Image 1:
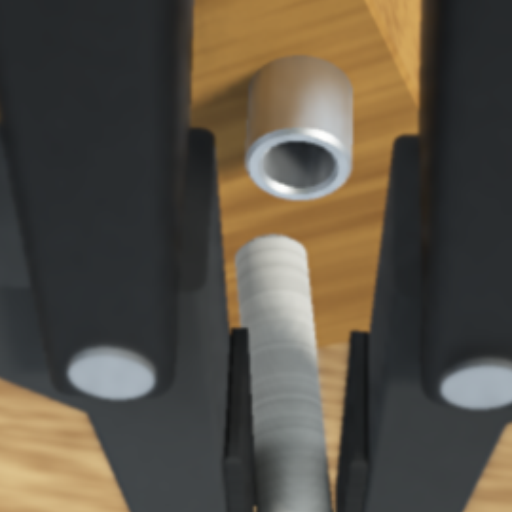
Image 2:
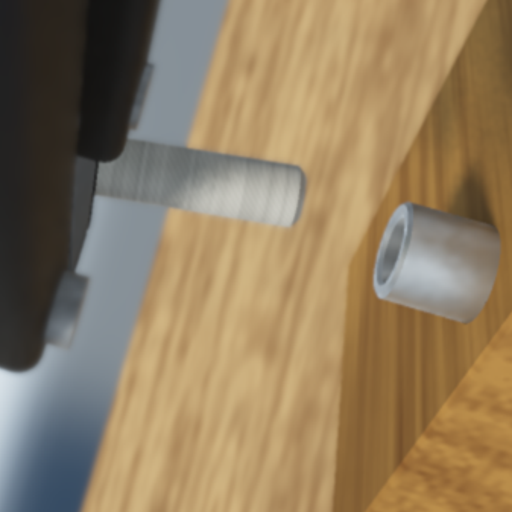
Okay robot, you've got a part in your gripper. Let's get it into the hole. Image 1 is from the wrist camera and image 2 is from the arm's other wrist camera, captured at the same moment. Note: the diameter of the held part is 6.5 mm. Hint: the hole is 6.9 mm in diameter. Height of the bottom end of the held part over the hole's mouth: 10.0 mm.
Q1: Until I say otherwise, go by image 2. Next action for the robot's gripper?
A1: Tilt the part's tail end 7° toward the top of the picture, pivoting on its tip. Move the part 2.5 mm toward the bottom of the picture. Then slide it straight in.
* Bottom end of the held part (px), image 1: (269, 250)
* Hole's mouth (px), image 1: (298, 168)
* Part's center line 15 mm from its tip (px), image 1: (283, 397)
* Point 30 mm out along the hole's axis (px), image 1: (290, 450)
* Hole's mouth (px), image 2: (390, 248)
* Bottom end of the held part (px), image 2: (301, 197)
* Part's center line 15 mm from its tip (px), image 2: (157, 174)
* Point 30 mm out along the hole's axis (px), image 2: (108, 167)
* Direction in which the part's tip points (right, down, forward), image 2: [0.98, 0.16, -0.09]
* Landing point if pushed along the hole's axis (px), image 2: (396, 225)
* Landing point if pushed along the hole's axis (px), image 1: (273, 162)
